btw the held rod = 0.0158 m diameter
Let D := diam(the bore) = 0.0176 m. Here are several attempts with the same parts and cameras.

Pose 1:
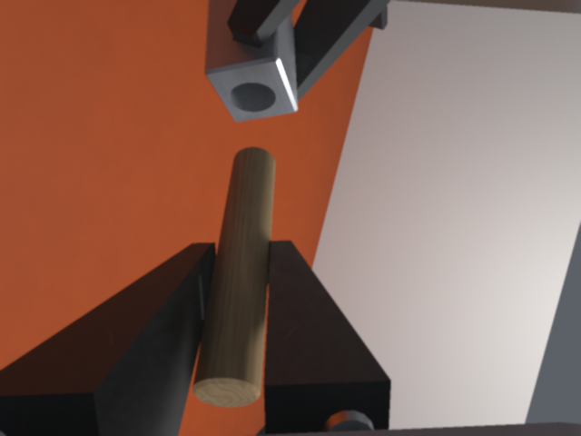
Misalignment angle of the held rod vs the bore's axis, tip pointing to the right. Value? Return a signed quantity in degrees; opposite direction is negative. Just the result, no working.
+4.6
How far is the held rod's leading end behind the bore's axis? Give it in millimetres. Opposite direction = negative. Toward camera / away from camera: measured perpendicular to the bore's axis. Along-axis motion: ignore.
+9.0
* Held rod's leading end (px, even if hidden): (254, 162)
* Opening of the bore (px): (252, 97)

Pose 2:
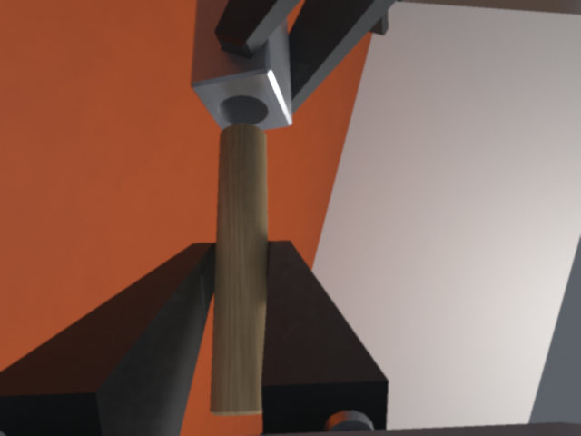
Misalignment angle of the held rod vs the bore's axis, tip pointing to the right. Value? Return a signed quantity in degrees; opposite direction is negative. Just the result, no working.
0.0
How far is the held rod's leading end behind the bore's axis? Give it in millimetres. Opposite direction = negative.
0.0
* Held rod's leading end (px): (243, 135)
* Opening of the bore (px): (243, 111)

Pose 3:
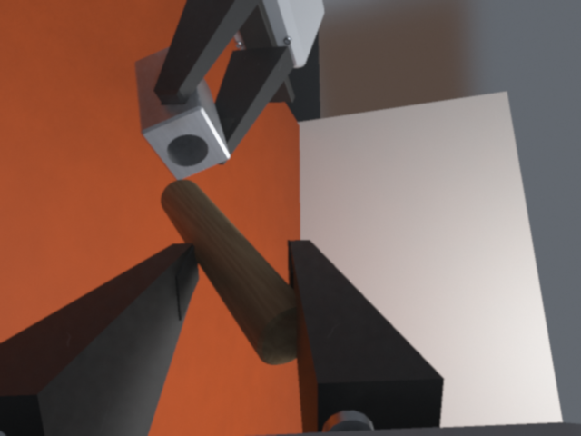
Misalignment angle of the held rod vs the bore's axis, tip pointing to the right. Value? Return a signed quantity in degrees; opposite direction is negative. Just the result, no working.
-13.0
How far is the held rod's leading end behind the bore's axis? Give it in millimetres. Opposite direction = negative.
-0.2
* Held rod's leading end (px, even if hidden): (180, 197)
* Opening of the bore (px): (187, 151)

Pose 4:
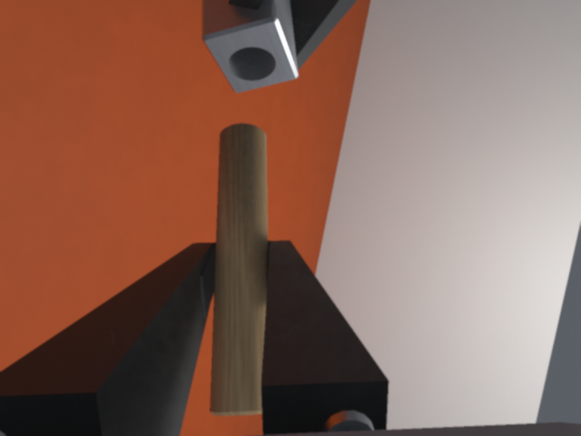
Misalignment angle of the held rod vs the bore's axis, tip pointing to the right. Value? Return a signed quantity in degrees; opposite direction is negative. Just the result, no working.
+2.6
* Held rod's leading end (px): (243, 135)
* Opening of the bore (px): (252, 64)
